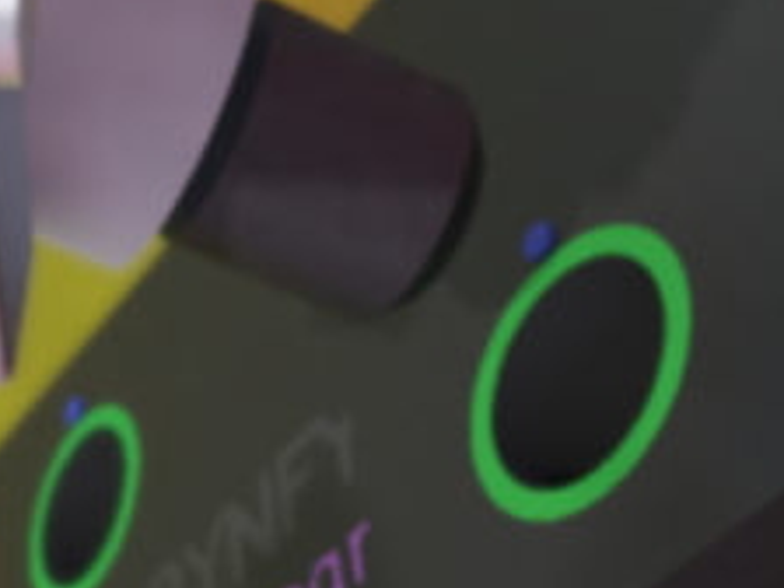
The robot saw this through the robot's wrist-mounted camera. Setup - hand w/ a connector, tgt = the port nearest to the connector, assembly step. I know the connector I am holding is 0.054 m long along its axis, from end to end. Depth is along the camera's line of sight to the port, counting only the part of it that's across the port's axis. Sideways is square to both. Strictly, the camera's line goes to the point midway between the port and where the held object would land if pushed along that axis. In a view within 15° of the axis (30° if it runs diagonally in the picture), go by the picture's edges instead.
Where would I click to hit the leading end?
(436, 219)

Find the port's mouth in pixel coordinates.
(574, 372)

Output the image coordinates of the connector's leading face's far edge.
(408, 209)

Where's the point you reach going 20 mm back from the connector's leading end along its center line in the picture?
(58, 49)

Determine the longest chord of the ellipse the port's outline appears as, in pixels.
255 px

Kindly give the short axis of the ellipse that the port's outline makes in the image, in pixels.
153 px

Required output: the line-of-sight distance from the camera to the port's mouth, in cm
10.0 cm

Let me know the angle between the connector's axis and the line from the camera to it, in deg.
69°

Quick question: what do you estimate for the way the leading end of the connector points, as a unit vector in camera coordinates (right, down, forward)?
[0.90, 0.31, 0.31]

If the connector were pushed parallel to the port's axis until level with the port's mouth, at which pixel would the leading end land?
(587, 288)

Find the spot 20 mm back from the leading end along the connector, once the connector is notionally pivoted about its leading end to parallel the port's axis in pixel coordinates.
(80, 57)

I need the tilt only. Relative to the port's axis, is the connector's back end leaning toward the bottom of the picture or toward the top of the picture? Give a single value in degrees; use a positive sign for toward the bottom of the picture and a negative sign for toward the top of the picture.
0

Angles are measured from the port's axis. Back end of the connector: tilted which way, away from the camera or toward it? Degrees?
Away from the camera, 11°

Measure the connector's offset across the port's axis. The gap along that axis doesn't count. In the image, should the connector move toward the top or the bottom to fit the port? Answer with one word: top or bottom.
bottom

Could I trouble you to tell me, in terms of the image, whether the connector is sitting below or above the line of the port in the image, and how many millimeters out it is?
Above, 4 mm

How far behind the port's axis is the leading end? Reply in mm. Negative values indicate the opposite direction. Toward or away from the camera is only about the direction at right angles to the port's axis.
2

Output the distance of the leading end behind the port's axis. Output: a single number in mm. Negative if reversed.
2
